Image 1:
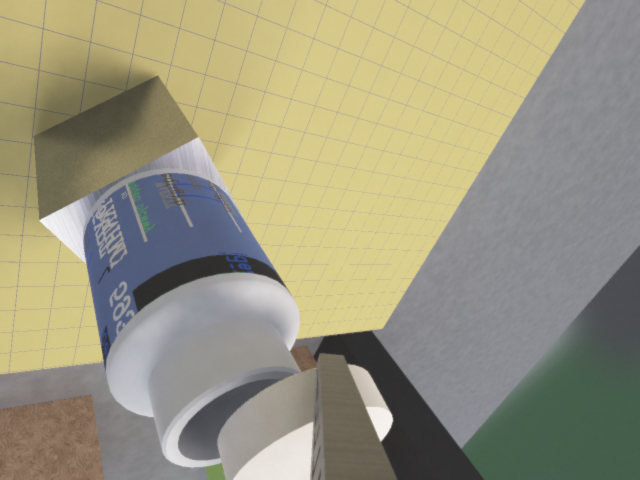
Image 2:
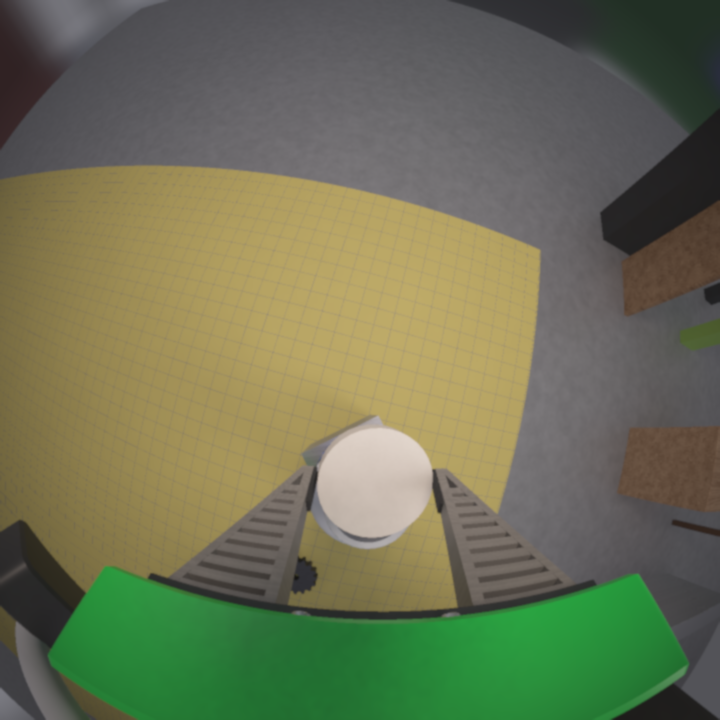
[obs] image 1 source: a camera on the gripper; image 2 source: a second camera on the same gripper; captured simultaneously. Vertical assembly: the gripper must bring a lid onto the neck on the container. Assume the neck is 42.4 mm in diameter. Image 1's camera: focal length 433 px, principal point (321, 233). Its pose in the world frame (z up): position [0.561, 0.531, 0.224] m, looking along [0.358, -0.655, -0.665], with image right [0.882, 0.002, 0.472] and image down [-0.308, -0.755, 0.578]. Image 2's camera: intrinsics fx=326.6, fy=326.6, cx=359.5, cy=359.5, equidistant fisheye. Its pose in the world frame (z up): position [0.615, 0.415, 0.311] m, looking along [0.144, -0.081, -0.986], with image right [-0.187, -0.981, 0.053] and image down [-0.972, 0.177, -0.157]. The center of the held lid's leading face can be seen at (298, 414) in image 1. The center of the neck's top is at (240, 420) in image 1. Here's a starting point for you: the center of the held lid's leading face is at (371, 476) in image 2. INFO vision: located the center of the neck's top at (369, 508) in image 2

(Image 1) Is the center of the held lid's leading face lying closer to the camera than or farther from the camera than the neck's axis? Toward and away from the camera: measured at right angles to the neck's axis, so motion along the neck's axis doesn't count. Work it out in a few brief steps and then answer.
Image 1: leading end at (298, 414), neck at (240, 420)
Image 2: leading end at (371, 476), neck at (369, 508)
Let g be the gap along the axis, d the offset away from image 1's camera, and s the offset to the right in image 1
s ≈ 15.3 mm
In image 1 it looks 5.9 mm out along the axis: 0.89 g + 0.45 d - 0.03 s = 5.9
In image 2 it looks 4.9 mm across the axis (right is positive): 1.0 d - 0.05 s = 4.9
Solving: g = 4.3 mm, d = 5.7 mm
=> farther

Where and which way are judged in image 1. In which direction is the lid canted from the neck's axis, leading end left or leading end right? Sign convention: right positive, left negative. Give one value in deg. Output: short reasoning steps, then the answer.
Leading end at (298, 414)
10 mm back along its center line: (311, 446)
If it were straight, that would be at (314, 444)
The difference has a component of 3.5 px left
At about 3.69 px/mm, that's 3.5 / 3.69 = 0.9 mm
Its tail end leans asin(0.9 / 10) = 5° that way, so its leading end points right
=> +5

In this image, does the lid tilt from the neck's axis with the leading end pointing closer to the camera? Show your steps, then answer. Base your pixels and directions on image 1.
Leading end at (298, 414)
10 mm back along its center line: (311, 446)
If it were straight, that would be at (314, 444)
The difference has a component of 0.5 px farther from the camera
At about 1.4 px/mm, that's 0.5 / 1.4 = 0.4 mm
Its tail end leans asin(0.4 / 10) = 2° that way, so its leading end points closer to the camera
=> yes
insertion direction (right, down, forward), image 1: [-0.47, -0.58, 0.67]
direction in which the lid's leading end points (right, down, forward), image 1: [-0.39, -0.64, 0.66]
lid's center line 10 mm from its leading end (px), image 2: (375, 483)
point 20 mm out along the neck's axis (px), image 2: (373, 523)
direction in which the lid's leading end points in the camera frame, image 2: [-0.11, 0.08, 0.99]
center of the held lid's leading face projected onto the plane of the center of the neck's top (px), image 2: (371, 475)
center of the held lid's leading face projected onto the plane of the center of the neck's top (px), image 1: (292, 402)
